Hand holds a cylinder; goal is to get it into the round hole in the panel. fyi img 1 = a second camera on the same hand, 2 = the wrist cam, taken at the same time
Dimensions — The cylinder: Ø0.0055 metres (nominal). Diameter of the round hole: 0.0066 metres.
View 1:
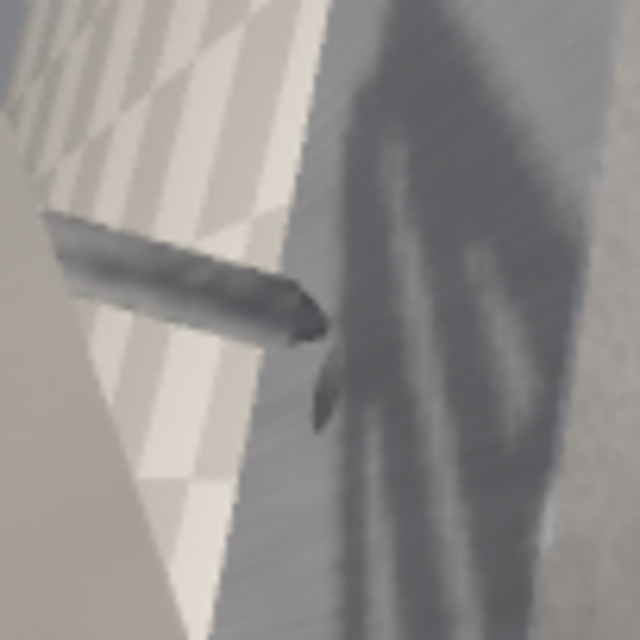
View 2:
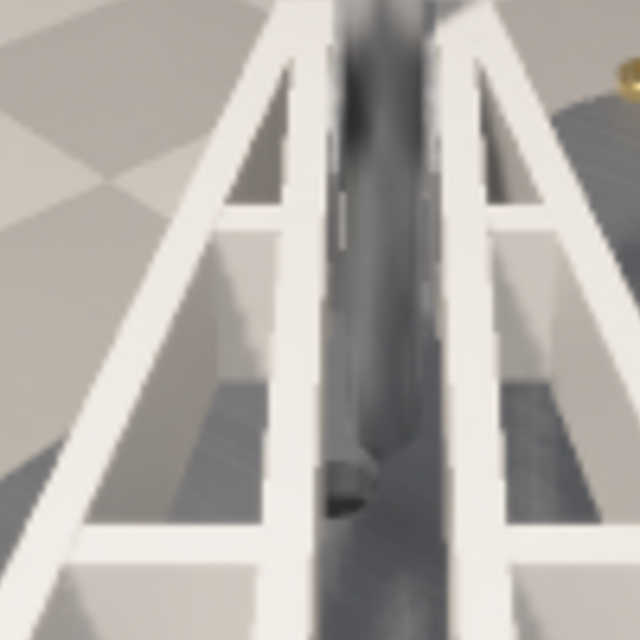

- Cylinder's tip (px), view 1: (325, 327)
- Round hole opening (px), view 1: (327, 387)
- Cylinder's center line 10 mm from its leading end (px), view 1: (197, 291)
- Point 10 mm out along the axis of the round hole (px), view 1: (195, 350)
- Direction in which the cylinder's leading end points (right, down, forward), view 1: [0.94, 0.29, 0.15]
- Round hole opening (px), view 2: (332, 489)
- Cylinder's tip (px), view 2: (383, 457)
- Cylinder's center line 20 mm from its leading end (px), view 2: (383, 243)
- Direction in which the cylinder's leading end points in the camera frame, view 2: [0.00, 0.89, 0.46]
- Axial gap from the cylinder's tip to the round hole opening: 1.5 mm
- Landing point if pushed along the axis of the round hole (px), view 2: (385, 473)
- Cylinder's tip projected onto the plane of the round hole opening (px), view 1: (344, 333)
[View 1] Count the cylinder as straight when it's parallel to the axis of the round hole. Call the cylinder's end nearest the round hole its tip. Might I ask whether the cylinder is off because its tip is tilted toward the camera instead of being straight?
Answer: No
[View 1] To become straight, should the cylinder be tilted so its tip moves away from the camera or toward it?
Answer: It should be tilted so its tip moves toward the camera.
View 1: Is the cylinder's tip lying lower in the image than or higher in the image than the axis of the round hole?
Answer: Higher
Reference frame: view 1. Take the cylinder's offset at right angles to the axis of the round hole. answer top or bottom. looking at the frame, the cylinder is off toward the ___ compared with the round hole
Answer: top
